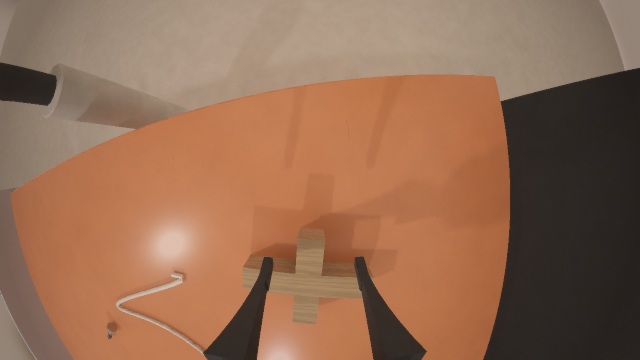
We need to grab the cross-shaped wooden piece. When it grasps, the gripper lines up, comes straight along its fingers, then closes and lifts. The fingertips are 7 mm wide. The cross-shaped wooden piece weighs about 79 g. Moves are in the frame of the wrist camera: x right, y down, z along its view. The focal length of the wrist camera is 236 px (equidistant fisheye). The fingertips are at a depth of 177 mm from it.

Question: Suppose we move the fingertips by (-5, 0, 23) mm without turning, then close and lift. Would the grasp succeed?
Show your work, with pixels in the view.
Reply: Open fingertips: (273, 253) and (345, 253)
Their height above the table: 23 mm
Way in: clear.
The fingers overlap it by 9 mm from their tips.
Width at the pads: 23 mm
Once gripped, the pads press on it about 5° from head-on.
Weight: about 79 g
Center of mass: (307, 277)
The pads can hold that.
Answer: Yes.

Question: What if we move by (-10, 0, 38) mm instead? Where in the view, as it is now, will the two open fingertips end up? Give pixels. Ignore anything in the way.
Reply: (270, 247) and (337, 248)

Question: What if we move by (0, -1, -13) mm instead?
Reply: (269, 266) and (356, 265)

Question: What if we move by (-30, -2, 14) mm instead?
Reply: (242, 252) and (316, 254)

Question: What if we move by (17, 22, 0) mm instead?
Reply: (295, 286) and (373, 284)
